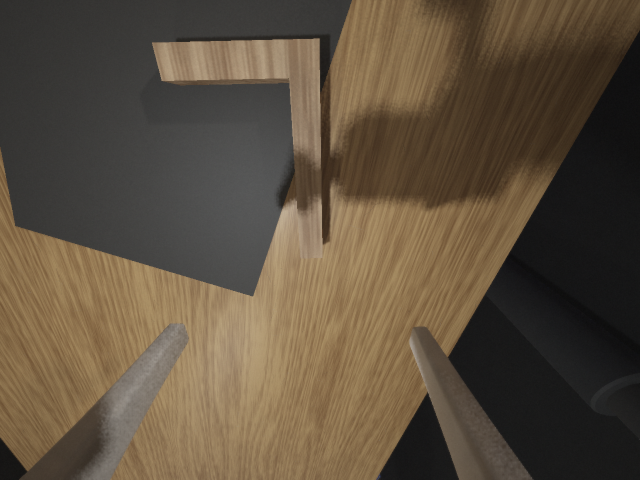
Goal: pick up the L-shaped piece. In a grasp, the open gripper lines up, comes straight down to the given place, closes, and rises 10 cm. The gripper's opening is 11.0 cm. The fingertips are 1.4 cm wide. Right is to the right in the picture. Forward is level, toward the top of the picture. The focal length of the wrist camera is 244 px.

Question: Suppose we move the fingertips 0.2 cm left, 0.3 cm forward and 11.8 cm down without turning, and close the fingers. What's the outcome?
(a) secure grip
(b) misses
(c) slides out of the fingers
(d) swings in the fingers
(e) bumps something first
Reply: a
